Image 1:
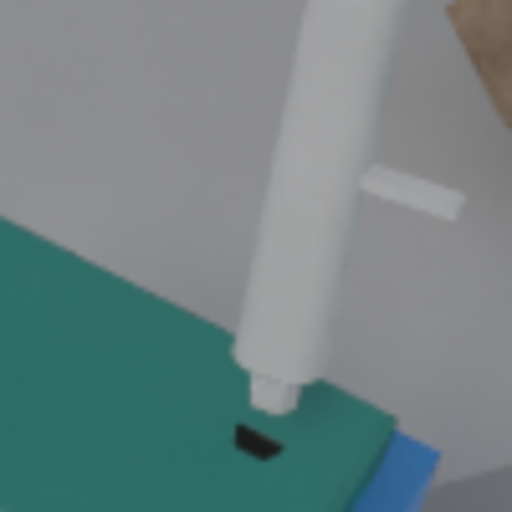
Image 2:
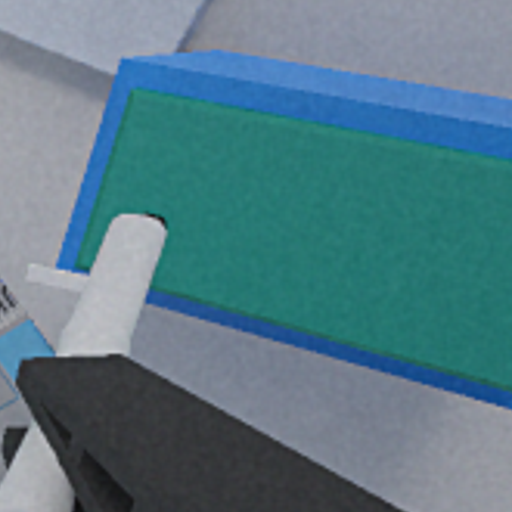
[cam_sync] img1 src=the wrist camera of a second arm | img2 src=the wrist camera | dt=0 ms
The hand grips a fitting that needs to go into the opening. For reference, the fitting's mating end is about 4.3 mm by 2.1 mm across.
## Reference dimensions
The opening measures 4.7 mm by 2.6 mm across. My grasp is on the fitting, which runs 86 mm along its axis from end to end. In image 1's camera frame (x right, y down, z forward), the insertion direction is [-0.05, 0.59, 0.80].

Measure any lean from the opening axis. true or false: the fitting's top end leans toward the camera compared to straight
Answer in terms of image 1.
false

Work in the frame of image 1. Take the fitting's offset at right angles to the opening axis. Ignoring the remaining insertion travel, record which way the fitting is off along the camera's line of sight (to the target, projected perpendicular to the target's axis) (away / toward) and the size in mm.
Toward, 1.3 mm

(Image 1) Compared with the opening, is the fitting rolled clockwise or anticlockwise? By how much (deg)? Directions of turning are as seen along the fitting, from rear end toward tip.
Hard to tell from this view: probably between 9° clockwise and 19° anticlockwise. A closer look or another angle would help.
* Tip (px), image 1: [269, 404]
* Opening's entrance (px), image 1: [256, 443]
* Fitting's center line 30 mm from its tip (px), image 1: [333, 112]
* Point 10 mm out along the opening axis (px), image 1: [275, 377]
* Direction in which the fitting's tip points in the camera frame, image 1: [-0.08, 0.78, 0.62]
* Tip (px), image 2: [141, 221]
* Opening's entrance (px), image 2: [151, 223]
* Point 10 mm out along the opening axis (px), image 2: [139, 231]
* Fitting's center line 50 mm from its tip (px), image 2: [83, 373]
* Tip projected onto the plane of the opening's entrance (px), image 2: [150, 215]
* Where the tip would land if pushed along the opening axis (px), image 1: [254, 455]

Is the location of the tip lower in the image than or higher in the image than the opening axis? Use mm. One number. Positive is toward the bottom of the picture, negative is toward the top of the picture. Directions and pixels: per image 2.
-1.3
